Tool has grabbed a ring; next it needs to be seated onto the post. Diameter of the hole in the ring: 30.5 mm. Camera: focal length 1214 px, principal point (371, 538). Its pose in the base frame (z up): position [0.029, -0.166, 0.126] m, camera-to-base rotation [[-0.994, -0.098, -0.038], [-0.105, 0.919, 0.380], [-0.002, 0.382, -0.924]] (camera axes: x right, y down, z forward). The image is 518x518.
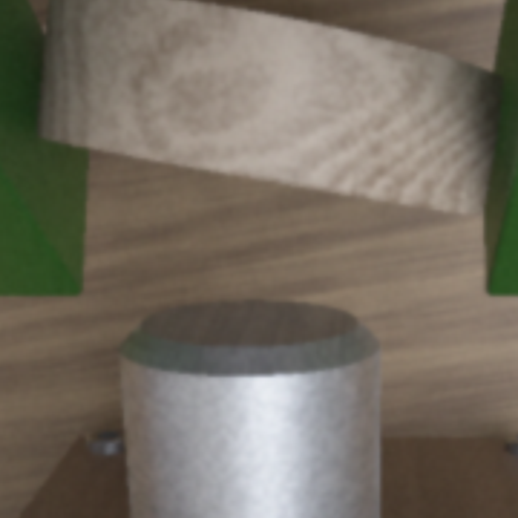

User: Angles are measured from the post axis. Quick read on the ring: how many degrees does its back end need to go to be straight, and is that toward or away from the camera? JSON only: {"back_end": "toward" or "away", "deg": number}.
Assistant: {"back_end": "toward", "deg": 5.1}
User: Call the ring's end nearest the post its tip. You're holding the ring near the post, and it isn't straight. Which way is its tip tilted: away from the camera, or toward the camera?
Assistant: toward
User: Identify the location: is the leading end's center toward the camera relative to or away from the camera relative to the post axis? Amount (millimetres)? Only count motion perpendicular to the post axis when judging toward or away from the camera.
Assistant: Away, 7 mm
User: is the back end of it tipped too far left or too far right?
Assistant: right
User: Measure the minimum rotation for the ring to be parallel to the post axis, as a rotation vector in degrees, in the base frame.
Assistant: [-6, -1, 9]
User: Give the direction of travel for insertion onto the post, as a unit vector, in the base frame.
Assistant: [-0.10, 1.00, 0.00]
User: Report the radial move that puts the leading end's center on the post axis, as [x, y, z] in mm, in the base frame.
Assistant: [1.0, 0.1, 7.0]
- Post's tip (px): (250, 321)
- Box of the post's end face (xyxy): [140, 299, 357, 347]
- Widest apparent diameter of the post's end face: 217 px
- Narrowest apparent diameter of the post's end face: 47 px
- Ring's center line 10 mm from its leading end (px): (280, 61)
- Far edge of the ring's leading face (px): (260, 173)
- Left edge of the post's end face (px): (140, 323)
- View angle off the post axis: 77.7 deg
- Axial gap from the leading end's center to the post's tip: 12 mm
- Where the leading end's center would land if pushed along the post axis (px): (267, 305)
